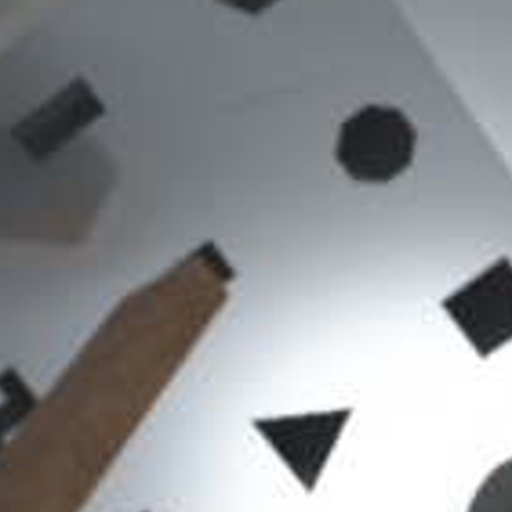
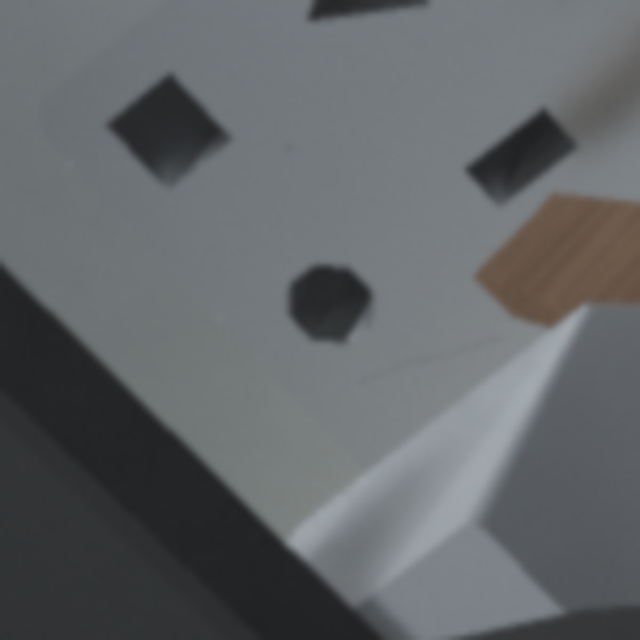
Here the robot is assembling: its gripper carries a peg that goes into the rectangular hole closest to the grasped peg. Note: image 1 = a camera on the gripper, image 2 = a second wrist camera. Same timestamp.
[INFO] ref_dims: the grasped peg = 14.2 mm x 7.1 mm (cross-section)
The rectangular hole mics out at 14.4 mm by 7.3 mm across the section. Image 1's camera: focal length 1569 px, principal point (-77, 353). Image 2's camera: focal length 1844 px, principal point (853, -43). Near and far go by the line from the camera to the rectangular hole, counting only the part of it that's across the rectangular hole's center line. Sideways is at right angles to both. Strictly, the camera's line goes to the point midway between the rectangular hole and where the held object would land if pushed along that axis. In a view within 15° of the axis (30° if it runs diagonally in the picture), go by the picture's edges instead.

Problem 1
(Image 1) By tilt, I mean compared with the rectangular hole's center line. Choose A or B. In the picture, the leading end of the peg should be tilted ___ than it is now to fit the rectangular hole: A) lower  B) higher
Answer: A

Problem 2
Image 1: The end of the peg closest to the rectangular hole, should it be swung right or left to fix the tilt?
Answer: It should be swung left.

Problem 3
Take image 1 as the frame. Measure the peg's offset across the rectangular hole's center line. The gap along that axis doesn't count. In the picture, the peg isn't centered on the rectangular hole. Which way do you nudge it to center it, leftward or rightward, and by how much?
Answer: Rightward, 4.9 mm

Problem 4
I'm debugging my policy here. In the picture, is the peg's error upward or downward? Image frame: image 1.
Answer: Upward

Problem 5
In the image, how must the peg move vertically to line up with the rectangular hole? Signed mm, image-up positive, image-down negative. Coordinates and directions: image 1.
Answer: -3.9 mm

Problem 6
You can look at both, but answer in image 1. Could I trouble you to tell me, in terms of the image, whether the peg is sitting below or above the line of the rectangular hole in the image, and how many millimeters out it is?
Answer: Above, 3.9 mm
